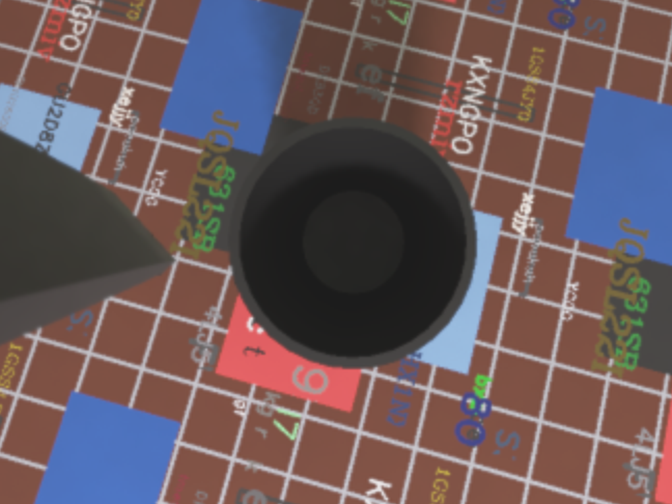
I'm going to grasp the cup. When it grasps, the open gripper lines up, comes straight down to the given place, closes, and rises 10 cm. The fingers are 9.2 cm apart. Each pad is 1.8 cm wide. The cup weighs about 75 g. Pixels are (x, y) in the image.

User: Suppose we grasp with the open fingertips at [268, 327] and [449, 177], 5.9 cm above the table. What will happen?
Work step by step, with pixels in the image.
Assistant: Way in: clear.
The fingers overlap it by 4.4 cm from their tips.
Width at the pads: 7.8 cm
Once gripped, the pads press on it about 5° from head-on.
Weight: about 75 g
Center of mass: [353, 240], 0.6 cm horizontally from the middle of where it's gripped
The pads can hold that.
Answer: It's held firmly, and lifts cleanly.
